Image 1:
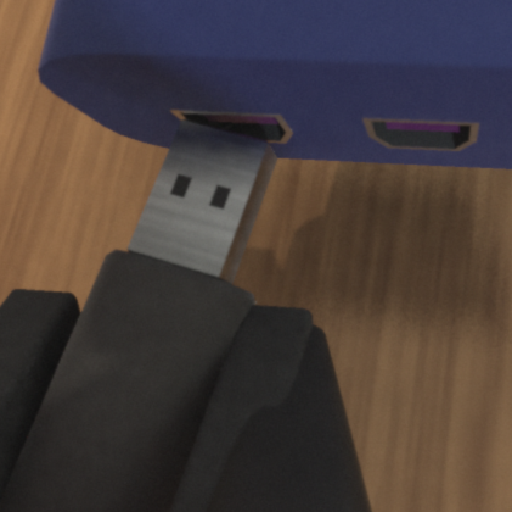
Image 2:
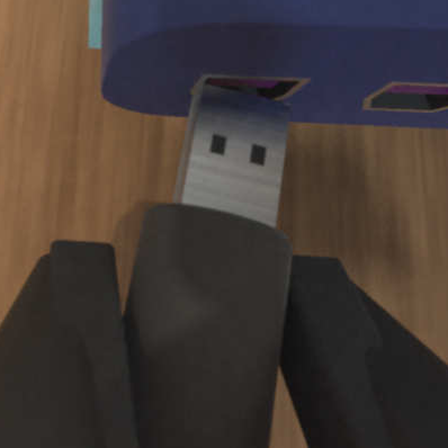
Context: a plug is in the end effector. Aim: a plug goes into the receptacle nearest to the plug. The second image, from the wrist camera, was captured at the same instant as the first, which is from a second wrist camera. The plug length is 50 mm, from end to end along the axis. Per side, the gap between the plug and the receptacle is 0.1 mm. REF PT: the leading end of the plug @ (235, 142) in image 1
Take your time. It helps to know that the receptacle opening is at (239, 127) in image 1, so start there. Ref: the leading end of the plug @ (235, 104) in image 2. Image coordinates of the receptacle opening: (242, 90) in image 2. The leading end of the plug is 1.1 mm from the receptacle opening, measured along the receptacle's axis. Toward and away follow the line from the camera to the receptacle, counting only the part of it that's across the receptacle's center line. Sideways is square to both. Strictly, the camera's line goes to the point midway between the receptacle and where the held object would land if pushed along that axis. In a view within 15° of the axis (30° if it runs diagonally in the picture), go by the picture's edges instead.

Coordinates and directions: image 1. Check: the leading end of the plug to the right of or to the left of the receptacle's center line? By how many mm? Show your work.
Tip at (235, 142), receptacle at (239, 127)
Gap along the axis ≈ 1.1 mm
Pushed straight in, it lands at (237, 130)
Its miss has a component of 1.4 px left
Scale that way ≈ 11.31 px/mm
Offset = 1.4 / 11.31 = 0.1 mm
So: left, 0.1 mm

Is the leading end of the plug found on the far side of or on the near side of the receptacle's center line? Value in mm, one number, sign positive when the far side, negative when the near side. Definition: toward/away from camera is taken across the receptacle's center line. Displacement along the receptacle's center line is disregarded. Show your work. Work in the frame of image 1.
Image 1: tip at (235, 142), receptacle at (239, 127)
Image 2: tip at (235, 104), receptacle at (242, 90)
Let g be the gap along the axis, d the offset away from image 1's camera, and s the offset to the right in image 1
s ≈ -0.1 mm
In image 1 it looks 1.4 mm out along the axis: 0.96 g + 0.27 d = 1.4
In image 2 it looks -0.7 mm across the axis (right is positive): -0.57 d + 0.82 s = -0.7
Solving: g = 1.2 mm, d = 1.1 mm
So: 1.1

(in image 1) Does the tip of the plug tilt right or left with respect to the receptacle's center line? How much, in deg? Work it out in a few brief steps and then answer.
Tip at (235, 142)
20 mm back along its center line: (147, 370)
If it were straight, that would be at (201, 379)
The difference has a component of 55.1 px left
At about 12.77 px/mm, that's 55.1 / 12.77 = 4.3 mm
Its back end leans asin(4.3 / 20) = 12° that way, so its tip points right
So: right, 12°
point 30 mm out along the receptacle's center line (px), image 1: (184, 507)
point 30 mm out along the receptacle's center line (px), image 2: (263, 441)
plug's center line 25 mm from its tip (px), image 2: (191, 375)
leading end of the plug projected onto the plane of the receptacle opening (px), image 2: (234, 93)
